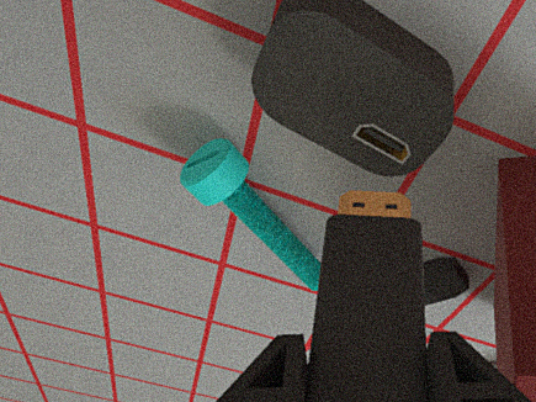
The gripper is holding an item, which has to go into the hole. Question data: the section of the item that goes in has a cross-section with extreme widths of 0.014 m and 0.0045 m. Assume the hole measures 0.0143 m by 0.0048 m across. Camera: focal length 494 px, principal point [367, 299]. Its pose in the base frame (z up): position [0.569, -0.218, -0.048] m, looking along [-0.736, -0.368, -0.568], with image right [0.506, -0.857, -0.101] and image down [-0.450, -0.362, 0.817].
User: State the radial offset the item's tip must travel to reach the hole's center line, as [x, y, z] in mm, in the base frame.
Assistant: [-10.6, -5.6, 0.0]
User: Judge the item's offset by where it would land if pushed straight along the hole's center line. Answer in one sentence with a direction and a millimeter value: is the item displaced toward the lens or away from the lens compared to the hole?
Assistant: It is displaced 12.0 mm toward the lens.
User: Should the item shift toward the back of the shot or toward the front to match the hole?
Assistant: Toward the back
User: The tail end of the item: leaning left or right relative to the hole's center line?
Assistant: right
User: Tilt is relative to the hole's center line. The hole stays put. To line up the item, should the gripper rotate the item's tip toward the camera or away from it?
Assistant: Rotate the tip 2.4° toward the camera.
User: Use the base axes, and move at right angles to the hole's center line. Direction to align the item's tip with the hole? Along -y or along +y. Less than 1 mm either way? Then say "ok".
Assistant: -y
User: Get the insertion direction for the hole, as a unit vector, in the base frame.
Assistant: [0.00, 0.00, -1.00]
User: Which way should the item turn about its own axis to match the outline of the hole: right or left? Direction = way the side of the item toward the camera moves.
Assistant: right
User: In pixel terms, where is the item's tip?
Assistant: [374, 199]
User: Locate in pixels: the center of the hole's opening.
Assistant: [384, 142]
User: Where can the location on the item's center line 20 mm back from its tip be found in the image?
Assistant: [371, 277]
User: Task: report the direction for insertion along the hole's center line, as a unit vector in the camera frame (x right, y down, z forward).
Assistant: [0.10, -0.82, 0.57]
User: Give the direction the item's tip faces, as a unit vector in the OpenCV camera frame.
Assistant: [0.04, -0.80, 0.60]
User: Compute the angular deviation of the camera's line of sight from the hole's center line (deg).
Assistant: 37.6
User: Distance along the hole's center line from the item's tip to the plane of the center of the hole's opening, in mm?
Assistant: 33.4 mm
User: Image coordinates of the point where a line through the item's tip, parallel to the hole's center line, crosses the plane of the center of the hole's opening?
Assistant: [387, 100]
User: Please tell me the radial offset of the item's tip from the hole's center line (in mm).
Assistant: 12.0
